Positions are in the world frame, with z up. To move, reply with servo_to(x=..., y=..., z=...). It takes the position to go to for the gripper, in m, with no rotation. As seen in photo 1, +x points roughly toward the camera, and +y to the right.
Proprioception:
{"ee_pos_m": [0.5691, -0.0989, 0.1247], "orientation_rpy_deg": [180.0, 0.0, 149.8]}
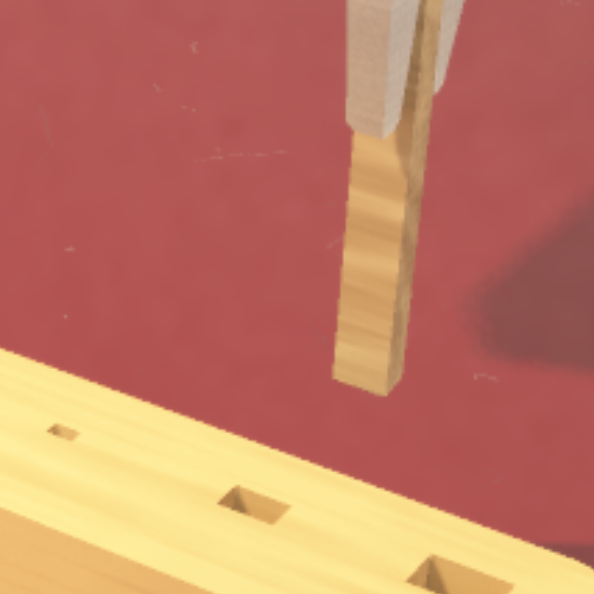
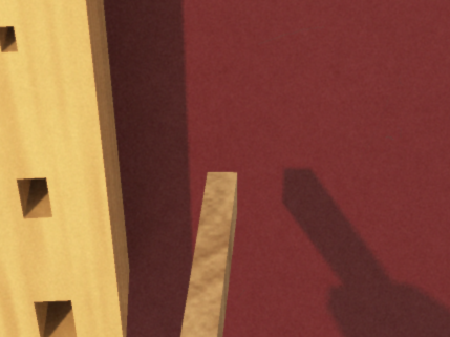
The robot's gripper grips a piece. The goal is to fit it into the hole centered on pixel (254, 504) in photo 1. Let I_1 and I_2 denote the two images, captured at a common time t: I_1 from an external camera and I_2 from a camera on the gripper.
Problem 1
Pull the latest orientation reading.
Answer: [180.0, 0.0, 149.8]
